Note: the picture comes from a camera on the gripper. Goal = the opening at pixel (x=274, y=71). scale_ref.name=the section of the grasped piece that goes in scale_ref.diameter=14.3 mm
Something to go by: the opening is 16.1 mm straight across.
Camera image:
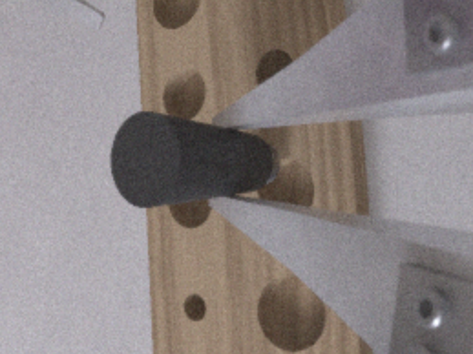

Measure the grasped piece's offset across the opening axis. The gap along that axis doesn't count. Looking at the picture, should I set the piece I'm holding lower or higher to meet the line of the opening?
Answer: higher

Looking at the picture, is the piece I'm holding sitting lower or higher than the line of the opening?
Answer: lower

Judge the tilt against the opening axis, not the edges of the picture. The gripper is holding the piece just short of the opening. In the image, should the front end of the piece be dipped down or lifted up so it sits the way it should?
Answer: down

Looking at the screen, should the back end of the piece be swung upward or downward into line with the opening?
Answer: upward

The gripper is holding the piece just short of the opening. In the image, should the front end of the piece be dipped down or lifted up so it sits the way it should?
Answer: down
